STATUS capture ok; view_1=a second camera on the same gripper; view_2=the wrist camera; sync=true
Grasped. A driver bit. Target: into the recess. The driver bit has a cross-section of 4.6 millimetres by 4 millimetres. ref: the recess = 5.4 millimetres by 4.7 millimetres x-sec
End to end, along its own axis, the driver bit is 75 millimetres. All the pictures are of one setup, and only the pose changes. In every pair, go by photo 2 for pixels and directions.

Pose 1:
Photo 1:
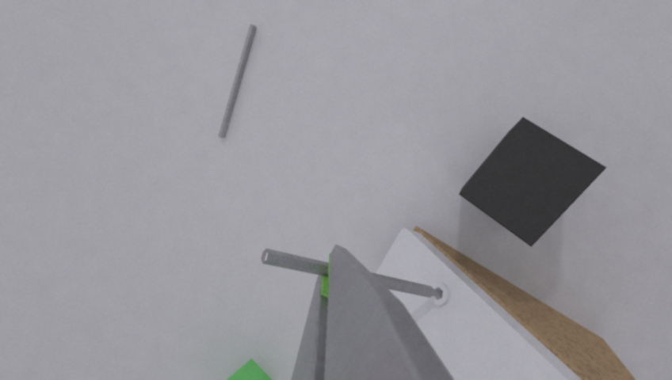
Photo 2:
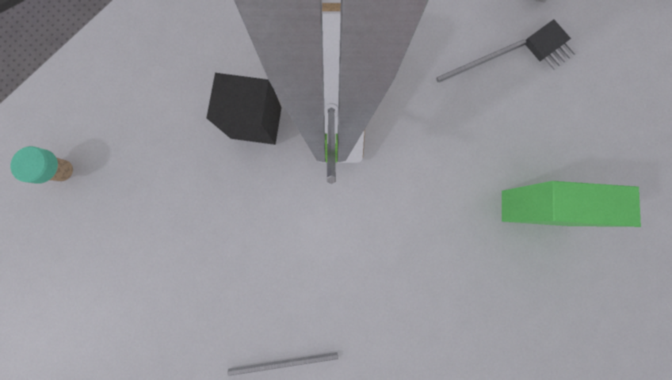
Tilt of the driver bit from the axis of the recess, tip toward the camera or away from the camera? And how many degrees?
0°
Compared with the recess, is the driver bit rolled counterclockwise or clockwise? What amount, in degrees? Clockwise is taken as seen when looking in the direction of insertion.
0°
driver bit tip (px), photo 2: (331, 113)
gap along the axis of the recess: 4.3 mm

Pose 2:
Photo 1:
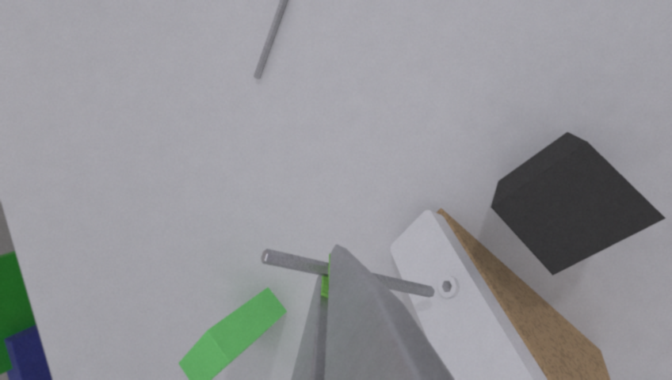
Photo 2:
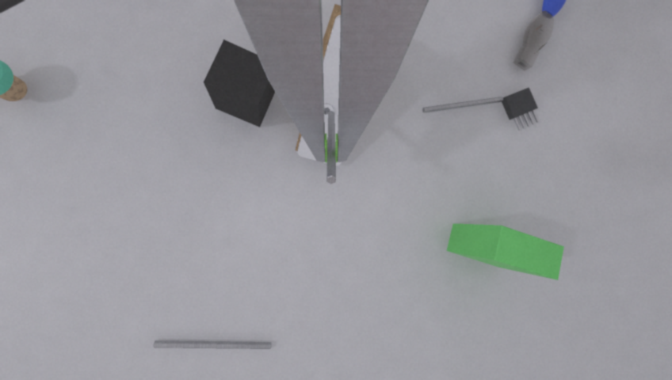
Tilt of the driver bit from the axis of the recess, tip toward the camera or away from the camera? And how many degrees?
0°
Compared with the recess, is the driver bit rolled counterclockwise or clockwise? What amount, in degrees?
counterclockwise, 10°
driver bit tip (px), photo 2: (331, 113)
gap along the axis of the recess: 9.6 mm

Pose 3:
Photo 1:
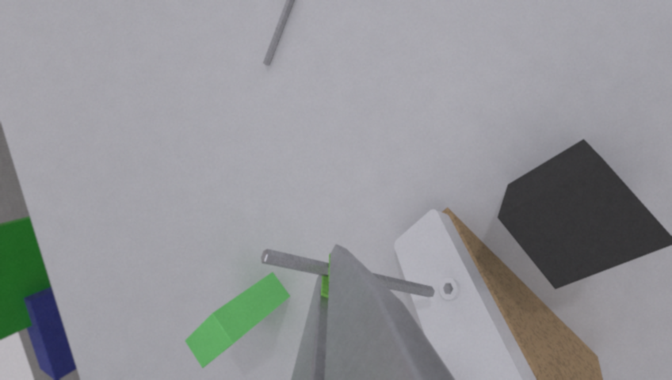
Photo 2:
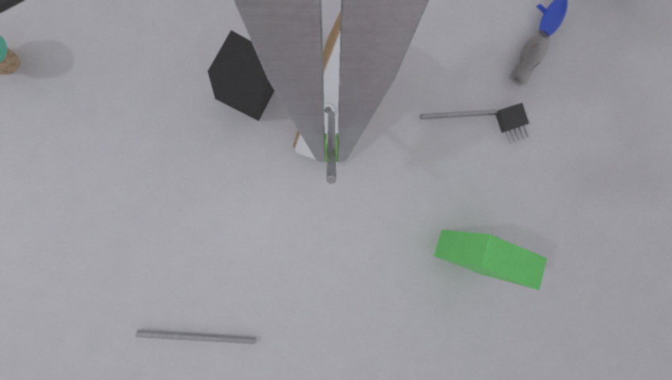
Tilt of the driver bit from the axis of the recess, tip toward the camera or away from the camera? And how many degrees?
0°
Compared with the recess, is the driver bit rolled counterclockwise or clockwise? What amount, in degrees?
counterclockwise, 10°
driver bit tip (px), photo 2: (331, 113)
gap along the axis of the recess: 11.1 mm

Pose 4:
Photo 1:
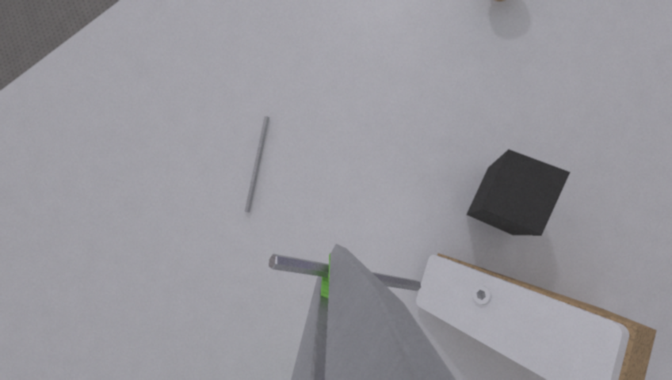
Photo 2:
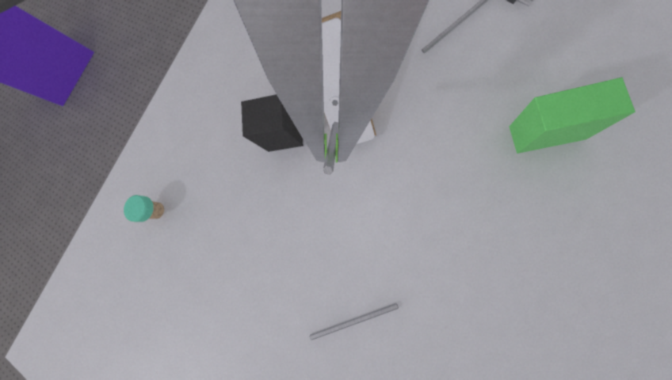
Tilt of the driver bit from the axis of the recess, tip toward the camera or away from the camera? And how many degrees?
away, 5°
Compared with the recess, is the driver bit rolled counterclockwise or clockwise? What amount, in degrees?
counterclockwise, 1°
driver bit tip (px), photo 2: (335, 124)
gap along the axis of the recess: 51.4 mm

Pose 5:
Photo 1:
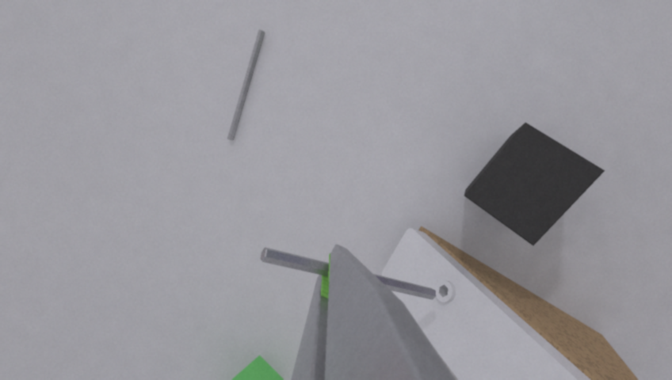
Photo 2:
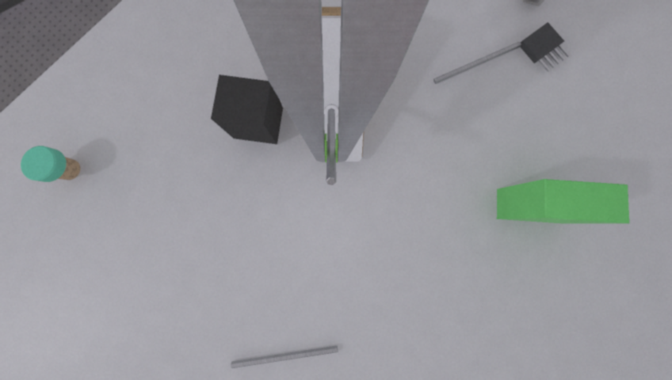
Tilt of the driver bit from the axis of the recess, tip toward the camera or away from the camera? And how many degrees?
toward, 2°
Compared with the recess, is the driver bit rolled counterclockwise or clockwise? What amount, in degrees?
counterclockwise, 18°
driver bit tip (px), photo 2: (331, 112)
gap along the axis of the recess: 10.9 mm
